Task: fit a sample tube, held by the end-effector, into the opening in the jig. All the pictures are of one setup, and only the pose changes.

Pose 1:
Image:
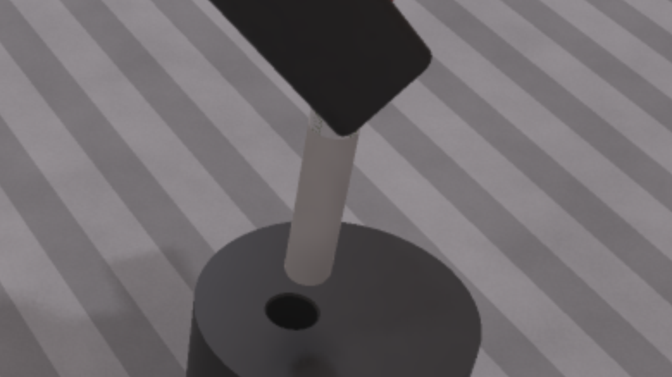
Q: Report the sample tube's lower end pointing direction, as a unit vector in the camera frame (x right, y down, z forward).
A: [-0.05, 0.68, 0.73]

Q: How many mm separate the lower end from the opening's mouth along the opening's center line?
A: 10.5 mm

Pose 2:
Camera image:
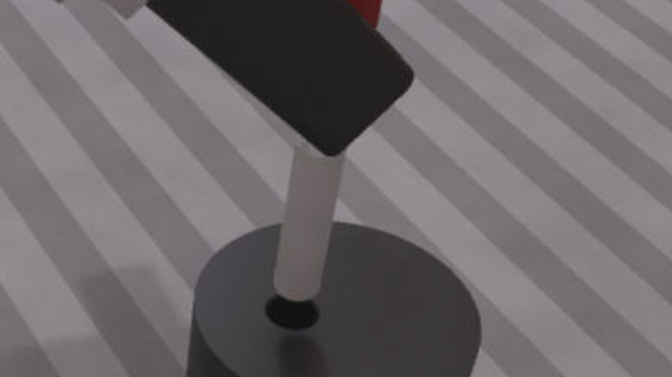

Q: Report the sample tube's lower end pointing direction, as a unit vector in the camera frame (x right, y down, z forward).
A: [-0.05, 0.68, 0.73]

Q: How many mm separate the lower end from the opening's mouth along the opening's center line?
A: 6.8 mm

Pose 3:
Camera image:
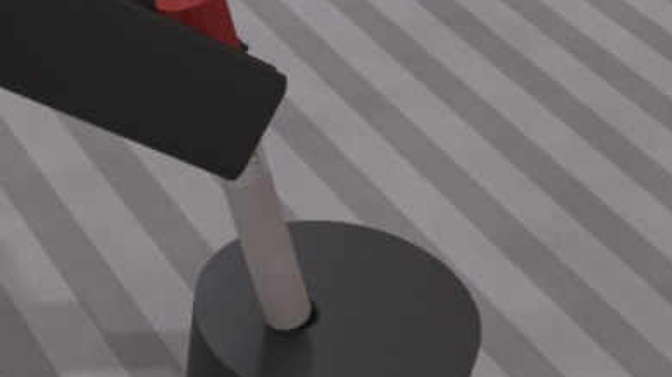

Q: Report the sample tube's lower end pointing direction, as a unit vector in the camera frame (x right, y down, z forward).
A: [0.31, 0.72, 0.62]

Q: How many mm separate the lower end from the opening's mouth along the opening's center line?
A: 1.8 mm

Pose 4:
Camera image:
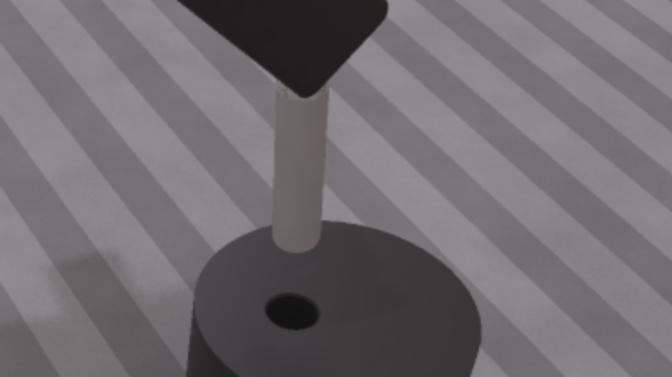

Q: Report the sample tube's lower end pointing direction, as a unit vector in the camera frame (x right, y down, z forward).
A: [0.05, 0.66, 0.75]

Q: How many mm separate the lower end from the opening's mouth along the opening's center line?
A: 19.0 mm

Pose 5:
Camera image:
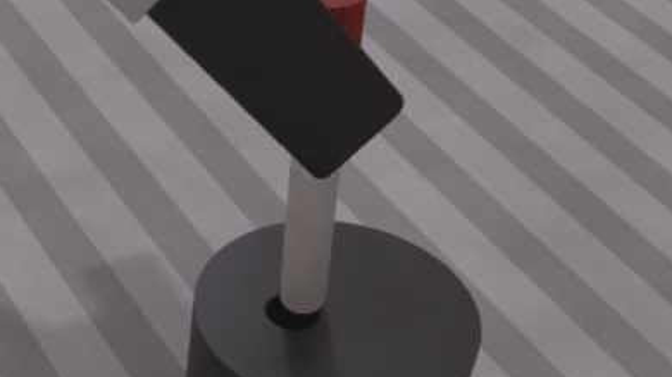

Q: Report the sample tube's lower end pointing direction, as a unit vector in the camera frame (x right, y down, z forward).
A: [0.02, 0.65, 0.76]

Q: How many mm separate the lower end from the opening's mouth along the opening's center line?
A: 0.5 mm

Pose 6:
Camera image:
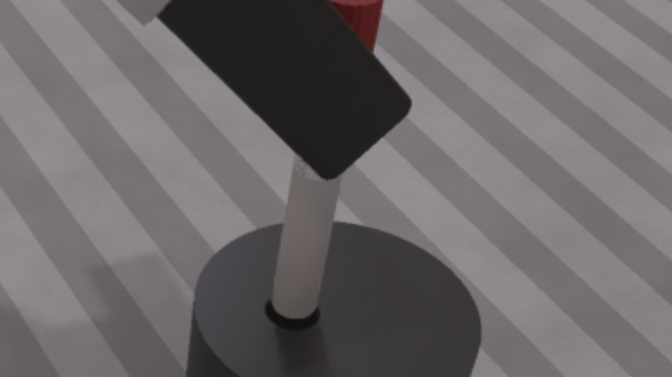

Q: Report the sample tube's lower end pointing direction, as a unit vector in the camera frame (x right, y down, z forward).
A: [-0.05, 0.68, 0.73]

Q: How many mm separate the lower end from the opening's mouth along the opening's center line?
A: 0.2 mm

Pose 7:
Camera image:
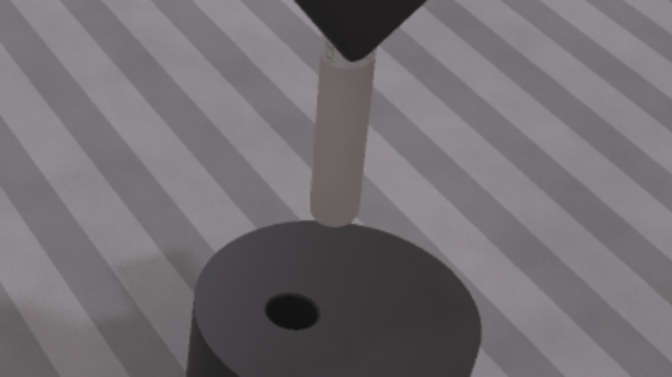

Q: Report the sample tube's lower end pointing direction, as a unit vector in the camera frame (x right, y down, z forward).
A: [0.04, 0.65, 0.75]

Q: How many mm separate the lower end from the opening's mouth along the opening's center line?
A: 26.7 mm

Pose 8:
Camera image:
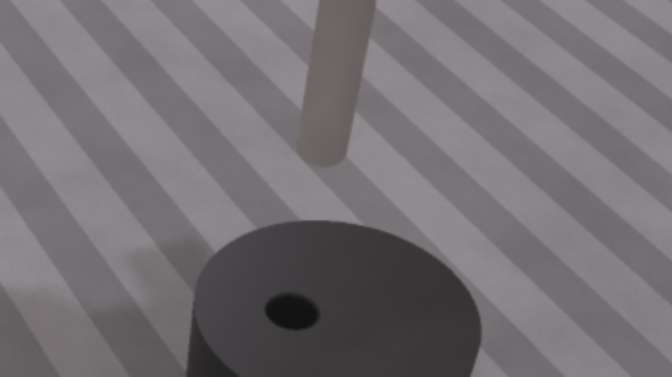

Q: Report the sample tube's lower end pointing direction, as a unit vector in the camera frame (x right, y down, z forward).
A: [-0.05, 0.68, 0.73]

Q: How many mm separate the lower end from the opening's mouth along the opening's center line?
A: 40.2 mm
